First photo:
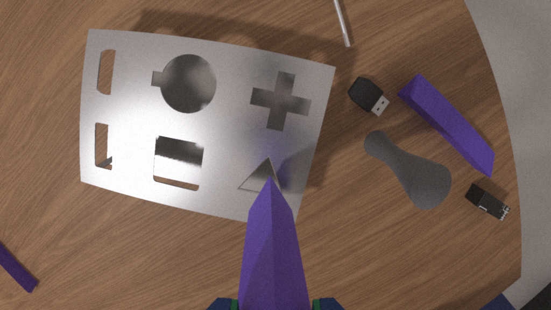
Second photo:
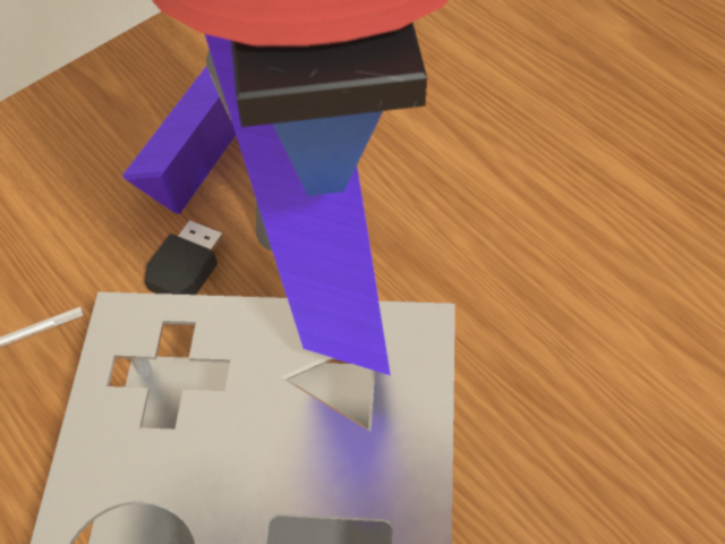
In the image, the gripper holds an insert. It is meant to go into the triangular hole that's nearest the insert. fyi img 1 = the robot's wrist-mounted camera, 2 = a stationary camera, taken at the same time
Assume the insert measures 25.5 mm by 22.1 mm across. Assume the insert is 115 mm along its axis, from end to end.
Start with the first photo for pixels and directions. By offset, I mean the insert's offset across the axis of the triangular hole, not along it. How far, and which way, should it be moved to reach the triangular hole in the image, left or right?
4.6 mm left
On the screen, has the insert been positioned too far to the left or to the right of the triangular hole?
It has been positioned too far to the right.
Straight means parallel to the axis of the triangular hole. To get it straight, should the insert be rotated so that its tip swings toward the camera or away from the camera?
Toward the camera
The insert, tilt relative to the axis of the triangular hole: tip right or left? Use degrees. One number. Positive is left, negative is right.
1
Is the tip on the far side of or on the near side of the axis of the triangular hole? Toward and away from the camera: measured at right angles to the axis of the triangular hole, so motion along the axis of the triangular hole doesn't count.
far side
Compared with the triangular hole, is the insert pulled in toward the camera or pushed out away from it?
Pushed out
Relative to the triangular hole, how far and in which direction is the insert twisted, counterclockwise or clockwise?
It's twisted 12° counterclockwise.
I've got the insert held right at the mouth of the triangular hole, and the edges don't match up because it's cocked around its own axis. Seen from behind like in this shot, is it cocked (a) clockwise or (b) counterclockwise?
b
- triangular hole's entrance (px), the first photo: [263, 181]
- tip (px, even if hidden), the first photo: [270, 198]
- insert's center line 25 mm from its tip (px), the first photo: [270, 218]
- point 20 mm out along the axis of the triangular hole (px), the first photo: [262, 195]
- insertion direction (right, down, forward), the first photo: [-0.01, -0.30, 0.95]
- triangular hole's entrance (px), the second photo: [342, 379]
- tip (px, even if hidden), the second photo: [356, 341]
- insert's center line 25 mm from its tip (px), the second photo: [346, 291]
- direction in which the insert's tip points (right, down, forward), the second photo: [0.10, 0.56, 0.82]
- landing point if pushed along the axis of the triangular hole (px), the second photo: [359, 363]
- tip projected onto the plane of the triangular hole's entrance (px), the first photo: [270, 189]
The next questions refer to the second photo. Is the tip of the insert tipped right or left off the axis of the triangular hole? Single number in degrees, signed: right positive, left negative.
3
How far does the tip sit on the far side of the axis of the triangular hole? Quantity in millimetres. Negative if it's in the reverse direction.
4.5
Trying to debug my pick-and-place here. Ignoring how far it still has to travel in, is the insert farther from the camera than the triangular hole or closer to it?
Farther
